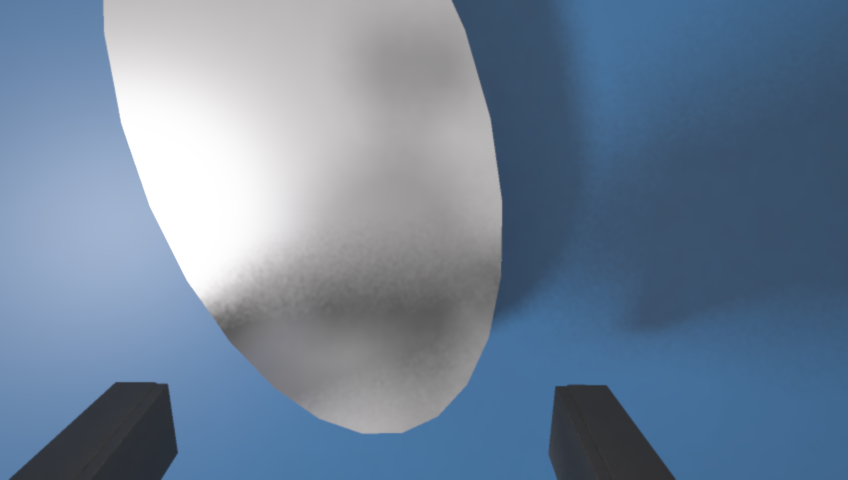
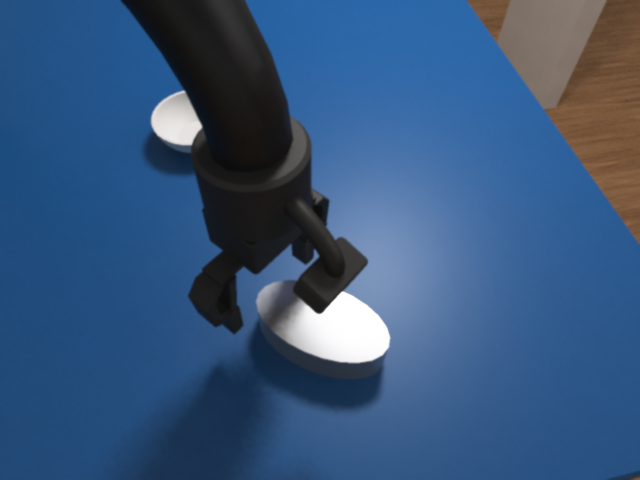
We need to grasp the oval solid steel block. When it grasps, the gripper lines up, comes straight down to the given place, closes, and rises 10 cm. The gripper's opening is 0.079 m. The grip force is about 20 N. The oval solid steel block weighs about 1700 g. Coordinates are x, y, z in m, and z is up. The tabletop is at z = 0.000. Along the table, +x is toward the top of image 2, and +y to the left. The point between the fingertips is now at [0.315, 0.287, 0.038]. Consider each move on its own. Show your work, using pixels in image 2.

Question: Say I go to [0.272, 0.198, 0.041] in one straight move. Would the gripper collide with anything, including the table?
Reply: Path of the gripper's tip: [269, 288] to [372, 332]
Height above the table: 0.038 m to 0.041 m
Nothing is in the way.
Answer: No

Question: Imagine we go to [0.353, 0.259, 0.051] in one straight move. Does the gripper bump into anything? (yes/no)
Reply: Path of the gripper's tip: [269, 288] to [301, 245]
Height above the table: 0.038 m to 0.051 m
Nothing is in the way.
Answer: no

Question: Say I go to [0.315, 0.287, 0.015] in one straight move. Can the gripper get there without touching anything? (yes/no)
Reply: Path of the gripper's tip: [269, 288] to [270, 301]
Height above the table: 0.038 m to 0.015 m
Nothing is in the way.
Answer: yes
